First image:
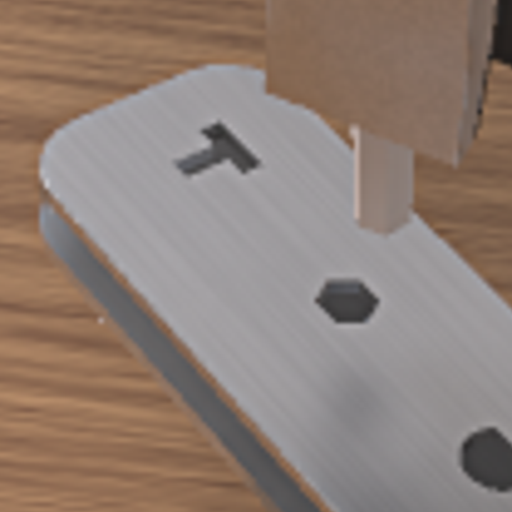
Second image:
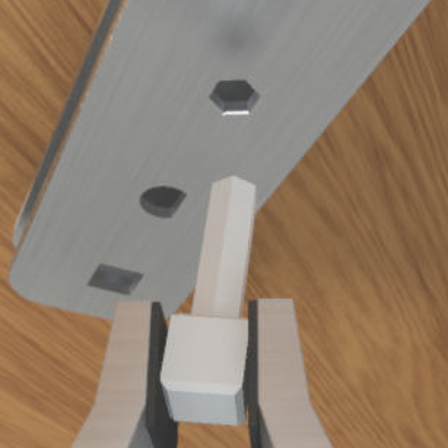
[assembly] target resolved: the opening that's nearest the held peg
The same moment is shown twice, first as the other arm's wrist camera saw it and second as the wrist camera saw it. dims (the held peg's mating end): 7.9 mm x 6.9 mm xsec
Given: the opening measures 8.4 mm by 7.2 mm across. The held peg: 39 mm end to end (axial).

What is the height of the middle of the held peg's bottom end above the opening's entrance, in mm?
17 mm

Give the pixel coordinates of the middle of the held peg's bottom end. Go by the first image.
[382, 212]

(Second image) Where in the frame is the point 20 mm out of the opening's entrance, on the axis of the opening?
[232, 196]

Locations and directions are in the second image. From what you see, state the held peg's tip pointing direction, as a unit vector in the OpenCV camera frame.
[0.10, -0.88, 0.47]

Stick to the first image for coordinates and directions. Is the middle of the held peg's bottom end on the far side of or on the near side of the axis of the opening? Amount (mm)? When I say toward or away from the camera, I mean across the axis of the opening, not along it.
near side, 1 mm

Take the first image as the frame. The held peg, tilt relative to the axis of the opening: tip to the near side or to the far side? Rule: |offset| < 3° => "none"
far side

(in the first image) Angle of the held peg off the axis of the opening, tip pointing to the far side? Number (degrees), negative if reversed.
+4.1

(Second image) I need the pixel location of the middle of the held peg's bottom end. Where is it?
[234, 192]

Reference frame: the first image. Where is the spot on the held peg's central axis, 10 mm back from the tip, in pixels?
[383, 155]

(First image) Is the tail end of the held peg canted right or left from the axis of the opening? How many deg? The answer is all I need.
left, 5.5°

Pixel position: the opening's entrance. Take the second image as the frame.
[233, 97]

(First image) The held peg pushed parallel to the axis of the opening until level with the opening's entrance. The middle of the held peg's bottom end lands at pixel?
[368, 307]

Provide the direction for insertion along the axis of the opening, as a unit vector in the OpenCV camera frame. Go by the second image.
[0.00, -0.91, 0.42]

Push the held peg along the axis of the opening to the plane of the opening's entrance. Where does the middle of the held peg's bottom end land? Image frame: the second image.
[235, 109]

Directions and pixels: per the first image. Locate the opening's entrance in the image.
[348, 300]

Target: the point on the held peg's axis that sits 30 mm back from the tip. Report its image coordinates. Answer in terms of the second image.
[211, 353]

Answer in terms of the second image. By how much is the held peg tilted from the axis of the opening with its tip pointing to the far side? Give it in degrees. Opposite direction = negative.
+3.5

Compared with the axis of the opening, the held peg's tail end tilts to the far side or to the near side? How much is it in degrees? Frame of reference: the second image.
near side, 3.5°
